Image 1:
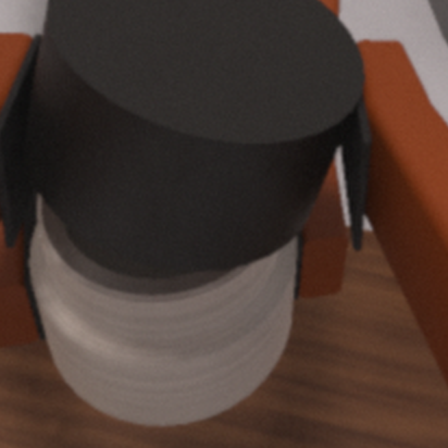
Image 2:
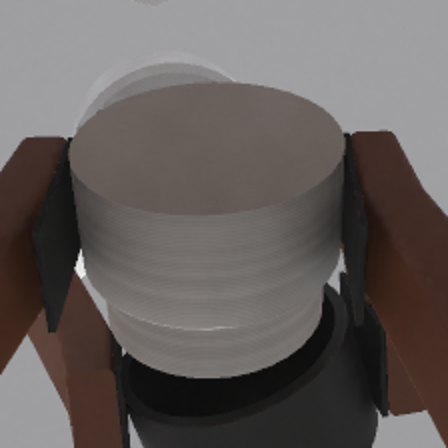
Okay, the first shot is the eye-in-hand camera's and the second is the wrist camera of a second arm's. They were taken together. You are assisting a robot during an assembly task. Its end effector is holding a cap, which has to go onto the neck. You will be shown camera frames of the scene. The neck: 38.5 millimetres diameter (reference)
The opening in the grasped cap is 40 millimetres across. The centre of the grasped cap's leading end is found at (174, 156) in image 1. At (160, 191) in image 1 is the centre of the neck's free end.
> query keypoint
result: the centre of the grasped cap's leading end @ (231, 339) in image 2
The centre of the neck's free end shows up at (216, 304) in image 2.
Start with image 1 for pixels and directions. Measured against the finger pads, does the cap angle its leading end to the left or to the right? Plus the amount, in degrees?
14 degrees left
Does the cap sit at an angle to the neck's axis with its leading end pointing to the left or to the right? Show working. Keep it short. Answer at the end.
Leading end at (174, 156)
20 mm back along its center line: (205, 53)
If it were straight, that would be at (168, 63)
The difference has a component of 38.4 px to the right
At about 7.27 px/mm, that's 38.4 / 7.27 = 5.3 mm
Its rear end leans asin(5.3 / 20) = 15° that way, so its leading end points to the left
Answer: Left
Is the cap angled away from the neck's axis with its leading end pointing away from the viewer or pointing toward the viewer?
Toward
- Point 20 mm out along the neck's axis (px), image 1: (153, 106)
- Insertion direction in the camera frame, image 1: [-0.04, 0.72, 0.70]
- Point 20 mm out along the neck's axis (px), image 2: (220, 386)
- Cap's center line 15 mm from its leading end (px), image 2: (254, 401)
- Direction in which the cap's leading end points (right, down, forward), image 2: [-0.27, -0.89, -0.37]
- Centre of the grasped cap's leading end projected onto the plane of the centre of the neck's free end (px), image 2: (229, 302)
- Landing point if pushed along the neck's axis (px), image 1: (176, 192)
